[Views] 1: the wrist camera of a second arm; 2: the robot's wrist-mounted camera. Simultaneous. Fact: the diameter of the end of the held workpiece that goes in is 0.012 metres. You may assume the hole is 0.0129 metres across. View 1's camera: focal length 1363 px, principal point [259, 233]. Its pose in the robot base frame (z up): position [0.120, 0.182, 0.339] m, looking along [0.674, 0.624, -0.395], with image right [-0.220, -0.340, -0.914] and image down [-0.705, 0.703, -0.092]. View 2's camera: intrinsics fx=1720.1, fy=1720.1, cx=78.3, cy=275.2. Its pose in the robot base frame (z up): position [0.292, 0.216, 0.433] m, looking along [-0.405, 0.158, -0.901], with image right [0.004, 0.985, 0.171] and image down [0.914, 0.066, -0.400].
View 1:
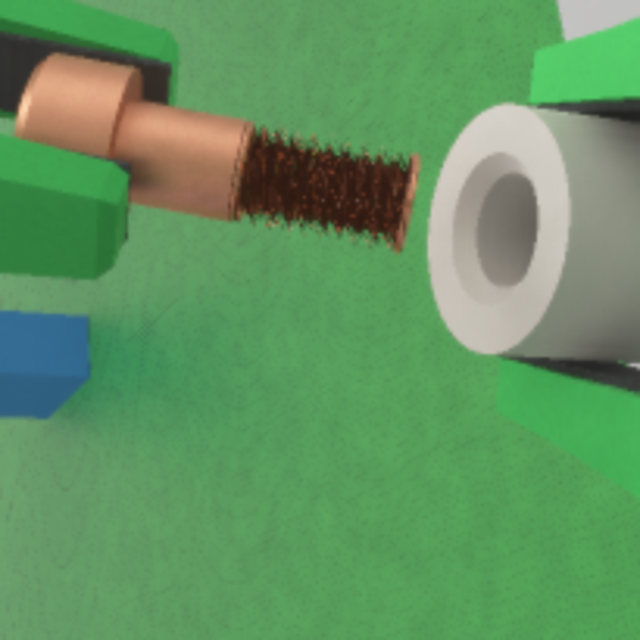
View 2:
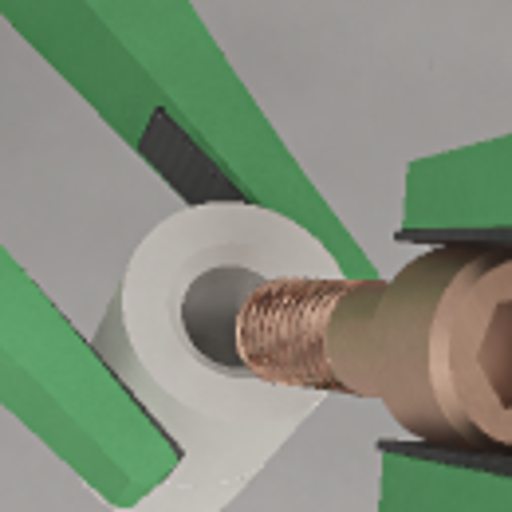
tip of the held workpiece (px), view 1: [410, 204]
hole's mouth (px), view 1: [492, 228]
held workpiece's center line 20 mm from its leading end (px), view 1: [234, 170]
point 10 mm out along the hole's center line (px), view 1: [413, 220]
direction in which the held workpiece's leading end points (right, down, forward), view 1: [0.98, 0.19, -0.06]
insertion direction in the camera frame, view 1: [0.91, 0.09, 0.39]
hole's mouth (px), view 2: [239, 309]
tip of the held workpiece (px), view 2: [280, 330]
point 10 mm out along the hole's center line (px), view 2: [263, 274]
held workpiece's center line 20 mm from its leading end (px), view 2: [379, 339]
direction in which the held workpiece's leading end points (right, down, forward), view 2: [-0.39, -0.01, 0.92]
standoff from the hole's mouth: 7 mm
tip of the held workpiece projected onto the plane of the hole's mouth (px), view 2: [262, 354]
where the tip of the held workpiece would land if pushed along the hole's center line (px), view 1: [467, 210]
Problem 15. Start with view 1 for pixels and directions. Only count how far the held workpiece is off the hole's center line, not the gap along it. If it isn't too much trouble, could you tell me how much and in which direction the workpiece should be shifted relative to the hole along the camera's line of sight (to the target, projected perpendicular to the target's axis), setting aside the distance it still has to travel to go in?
6 mm toward the camera
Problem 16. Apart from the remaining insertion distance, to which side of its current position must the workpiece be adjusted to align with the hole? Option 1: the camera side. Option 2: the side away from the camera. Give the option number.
1
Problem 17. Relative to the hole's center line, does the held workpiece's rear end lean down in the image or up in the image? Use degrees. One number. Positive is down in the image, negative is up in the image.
-4.6
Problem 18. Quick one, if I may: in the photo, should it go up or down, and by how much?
Down, 2 mm
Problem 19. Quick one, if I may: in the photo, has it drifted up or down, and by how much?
Up, 2 mm
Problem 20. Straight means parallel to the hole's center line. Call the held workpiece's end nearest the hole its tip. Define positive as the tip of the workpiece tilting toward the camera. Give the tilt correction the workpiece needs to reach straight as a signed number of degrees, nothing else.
-26.6
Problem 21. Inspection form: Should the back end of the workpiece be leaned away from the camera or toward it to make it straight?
The back end should be leaned 26.6° toward the camera.
